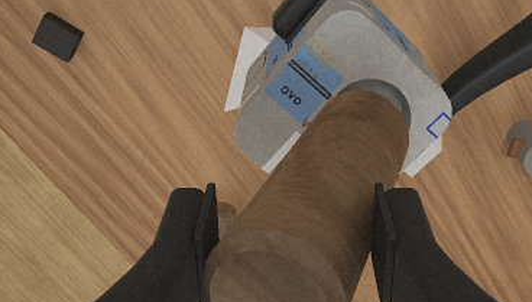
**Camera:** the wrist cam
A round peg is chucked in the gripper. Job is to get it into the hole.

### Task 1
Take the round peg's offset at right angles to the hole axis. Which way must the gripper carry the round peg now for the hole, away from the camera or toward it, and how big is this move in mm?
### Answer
Away from the camera, 7 mm.
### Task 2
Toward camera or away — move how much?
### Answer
7 mm away from the camera.
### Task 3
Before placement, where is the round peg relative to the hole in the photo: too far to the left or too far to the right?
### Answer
It's too far to the left.
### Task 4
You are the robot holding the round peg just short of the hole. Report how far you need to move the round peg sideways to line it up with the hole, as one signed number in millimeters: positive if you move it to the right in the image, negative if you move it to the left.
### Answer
+2 mm
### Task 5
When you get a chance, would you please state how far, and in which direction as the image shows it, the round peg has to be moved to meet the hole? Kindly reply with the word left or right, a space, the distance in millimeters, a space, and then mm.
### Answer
right 2 mm
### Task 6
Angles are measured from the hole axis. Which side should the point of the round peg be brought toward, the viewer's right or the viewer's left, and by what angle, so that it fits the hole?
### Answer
The viewer's left, 15.5°
